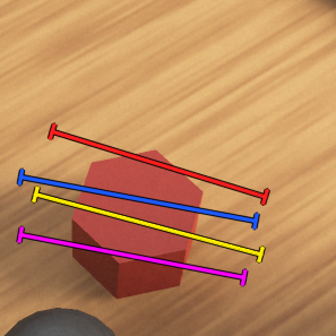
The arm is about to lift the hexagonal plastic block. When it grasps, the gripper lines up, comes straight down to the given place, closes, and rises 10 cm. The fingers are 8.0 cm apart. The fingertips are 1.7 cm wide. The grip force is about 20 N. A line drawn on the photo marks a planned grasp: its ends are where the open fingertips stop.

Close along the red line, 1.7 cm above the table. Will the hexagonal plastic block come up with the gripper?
No.
